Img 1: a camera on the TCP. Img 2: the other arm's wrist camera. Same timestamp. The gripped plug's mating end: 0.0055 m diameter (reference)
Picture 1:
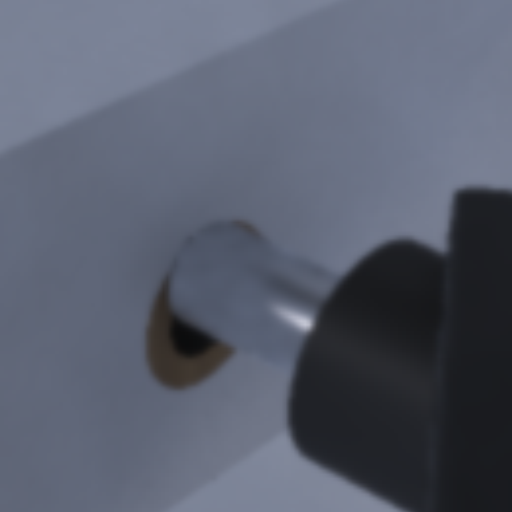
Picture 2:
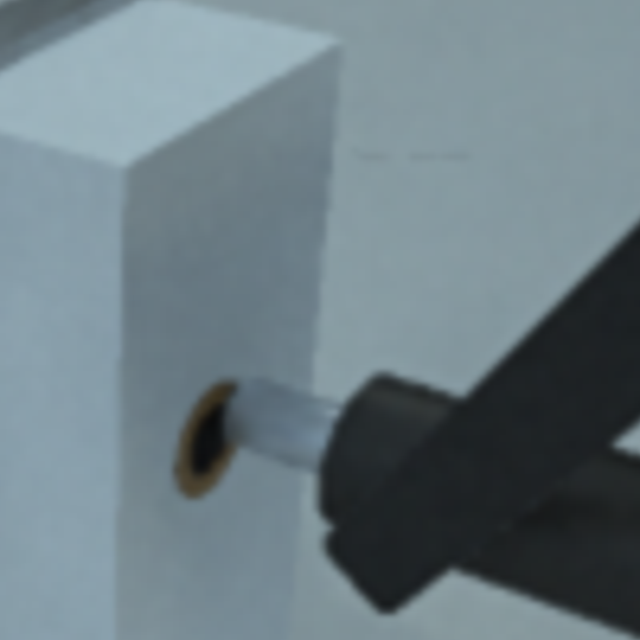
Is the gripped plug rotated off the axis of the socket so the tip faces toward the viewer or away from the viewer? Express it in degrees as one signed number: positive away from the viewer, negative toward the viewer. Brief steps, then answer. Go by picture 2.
If it were straight, the gripped plug would be seen about 62° from end-on
It's seen about 62° from end-on
Its back end leans 62 - 62 = 0°
Answer: 0
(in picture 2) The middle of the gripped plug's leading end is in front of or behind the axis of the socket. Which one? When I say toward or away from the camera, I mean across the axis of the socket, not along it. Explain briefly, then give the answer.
Picture 2: tip at (235, 407), socket at (209, 440)
Picture 1: tip at (194, 264), socket at (208, 305)
Let g be the gap along the axis, d the offset away from picture 2's camera, and s the offset downward in picture 2
s ≈ -2.9 mm
In picture 2 it looks 1.0 mm out along the axis: 0.88 g + 0.47 d = 1.0
In picture 1 it looks -1.5 mm across the axis (down is positive): -0.99 d - 0.11 s = -1.5
Solving: g = 0.2 mm, d = 1.8 mm
Answer: behind
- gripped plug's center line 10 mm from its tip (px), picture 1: (349, 342)
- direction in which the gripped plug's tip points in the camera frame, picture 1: [-0.82, -0.35, 0.46]
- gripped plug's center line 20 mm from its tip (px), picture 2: (468, 487)
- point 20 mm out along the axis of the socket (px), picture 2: (441, 522)
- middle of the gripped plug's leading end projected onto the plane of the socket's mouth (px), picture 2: (234, 407)
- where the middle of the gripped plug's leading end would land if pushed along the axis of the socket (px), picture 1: (192, 263)
